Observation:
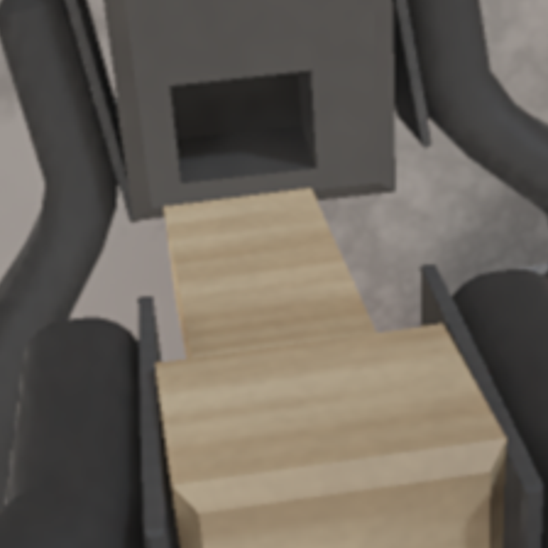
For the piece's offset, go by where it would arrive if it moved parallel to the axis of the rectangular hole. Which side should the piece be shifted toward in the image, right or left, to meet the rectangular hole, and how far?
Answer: Right, 2.2 mm
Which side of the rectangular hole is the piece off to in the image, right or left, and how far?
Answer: Left, 2.2 mm
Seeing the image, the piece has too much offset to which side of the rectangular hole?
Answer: The left
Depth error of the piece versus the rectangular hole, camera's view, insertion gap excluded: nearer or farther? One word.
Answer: farther
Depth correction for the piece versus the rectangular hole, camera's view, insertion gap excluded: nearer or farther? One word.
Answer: nearer
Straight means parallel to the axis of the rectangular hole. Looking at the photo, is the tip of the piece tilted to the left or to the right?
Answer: To the left.
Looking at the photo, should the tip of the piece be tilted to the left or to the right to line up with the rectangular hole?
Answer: To the right.
